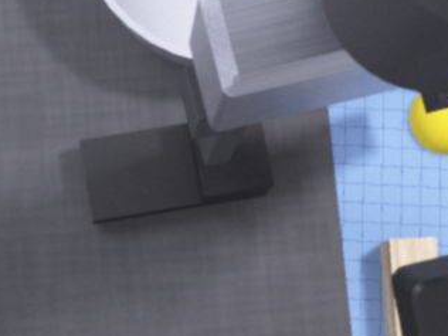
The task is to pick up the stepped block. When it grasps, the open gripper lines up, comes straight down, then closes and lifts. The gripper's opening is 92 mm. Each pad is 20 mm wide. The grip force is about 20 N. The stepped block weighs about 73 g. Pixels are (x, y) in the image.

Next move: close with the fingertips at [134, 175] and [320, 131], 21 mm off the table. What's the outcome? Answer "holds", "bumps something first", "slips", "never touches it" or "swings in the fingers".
holds
